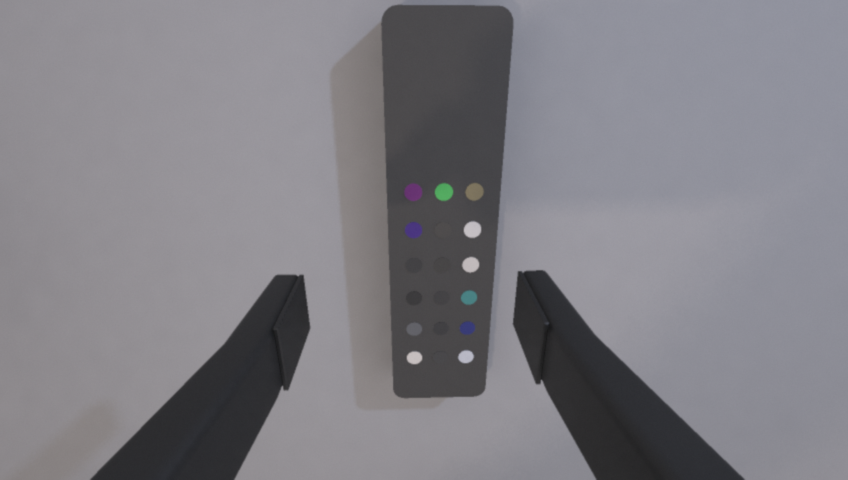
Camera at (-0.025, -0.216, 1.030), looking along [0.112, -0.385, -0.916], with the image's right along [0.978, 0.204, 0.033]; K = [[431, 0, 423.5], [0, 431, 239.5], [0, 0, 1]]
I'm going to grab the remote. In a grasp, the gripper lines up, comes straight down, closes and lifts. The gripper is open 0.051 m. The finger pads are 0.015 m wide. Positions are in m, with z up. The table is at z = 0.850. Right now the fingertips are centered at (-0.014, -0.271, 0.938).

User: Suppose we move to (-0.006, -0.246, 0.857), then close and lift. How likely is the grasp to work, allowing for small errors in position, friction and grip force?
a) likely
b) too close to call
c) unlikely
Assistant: a

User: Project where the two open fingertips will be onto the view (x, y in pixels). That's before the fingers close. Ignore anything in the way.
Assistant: (377, 143) and (505, 142)

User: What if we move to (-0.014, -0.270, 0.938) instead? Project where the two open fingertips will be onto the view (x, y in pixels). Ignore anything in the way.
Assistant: (307, 297) and (516, 293)
